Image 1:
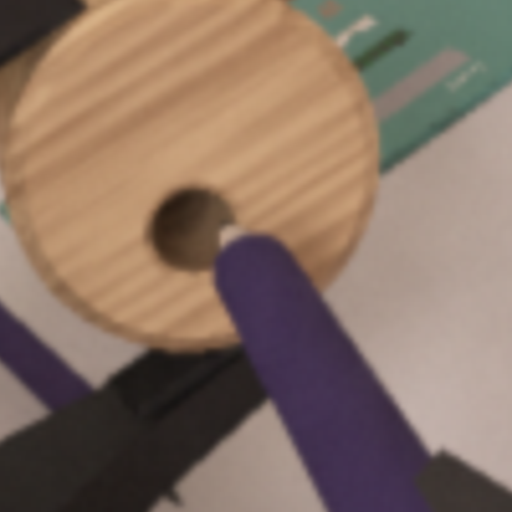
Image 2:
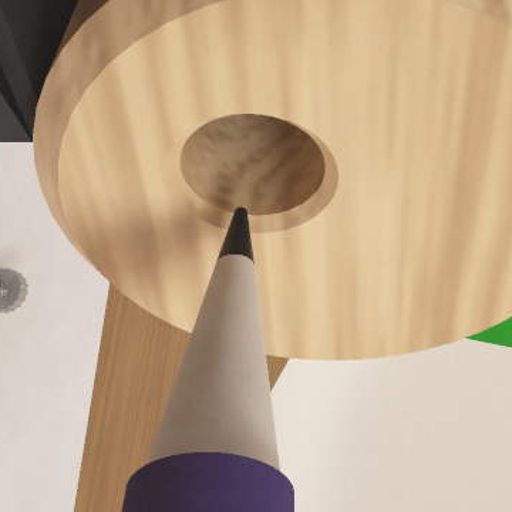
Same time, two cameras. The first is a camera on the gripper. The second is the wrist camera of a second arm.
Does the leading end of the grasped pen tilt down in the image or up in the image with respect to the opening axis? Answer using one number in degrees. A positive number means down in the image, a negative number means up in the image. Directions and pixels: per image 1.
0
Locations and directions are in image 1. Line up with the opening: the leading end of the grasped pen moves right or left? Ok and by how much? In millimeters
Left, 4 mm
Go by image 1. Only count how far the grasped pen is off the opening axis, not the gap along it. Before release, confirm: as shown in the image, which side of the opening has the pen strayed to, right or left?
Right
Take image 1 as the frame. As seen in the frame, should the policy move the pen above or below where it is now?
Below
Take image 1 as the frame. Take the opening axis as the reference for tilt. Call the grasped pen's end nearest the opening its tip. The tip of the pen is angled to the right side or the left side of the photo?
It is angled to the right side.
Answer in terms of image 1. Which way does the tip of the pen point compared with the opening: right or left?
Right
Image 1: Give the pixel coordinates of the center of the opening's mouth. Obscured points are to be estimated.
(195, 232)
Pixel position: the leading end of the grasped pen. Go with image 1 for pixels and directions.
(225, 224)
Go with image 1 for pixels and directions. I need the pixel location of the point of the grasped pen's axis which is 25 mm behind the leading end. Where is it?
(259, 281)
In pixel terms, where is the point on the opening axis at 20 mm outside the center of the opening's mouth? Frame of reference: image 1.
(225, 276)
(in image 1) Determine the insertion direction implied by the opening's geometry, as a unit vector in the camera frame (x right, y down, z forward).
[-0.04, -0.21, 0.98]
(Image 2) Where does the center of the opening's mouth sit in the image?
(251, 177)
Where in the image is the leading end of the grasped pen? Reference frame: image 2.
(241, 211)
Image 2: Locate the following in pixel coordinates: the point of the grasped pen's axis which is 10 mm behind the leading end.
(229, 319)
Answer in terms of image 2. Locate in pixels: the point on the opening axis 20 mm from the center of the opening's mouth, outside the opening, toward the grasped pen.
(223, 433)
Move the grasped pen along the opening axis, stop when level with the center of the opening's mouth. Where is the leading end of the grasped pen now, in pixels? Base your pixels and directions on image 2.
(241, 209)
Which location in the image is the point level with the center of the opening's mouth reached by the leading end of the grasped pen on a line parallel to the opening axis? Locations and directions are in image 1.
(225, 224)
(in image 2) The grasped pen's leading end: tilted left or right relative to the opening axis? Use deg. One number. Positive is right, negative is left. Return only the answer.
0
